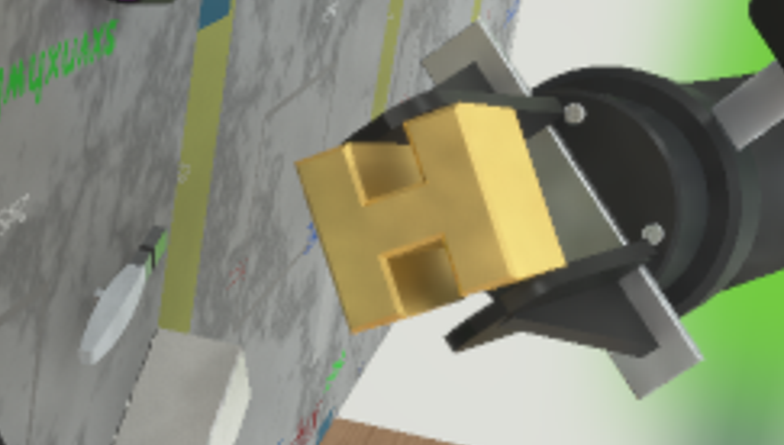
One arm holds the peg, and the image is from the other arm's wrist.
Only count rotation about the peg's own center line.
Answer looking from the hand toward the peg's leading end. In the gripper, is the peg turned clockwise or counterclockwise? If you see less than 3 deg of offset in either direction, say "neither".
counterclockwise
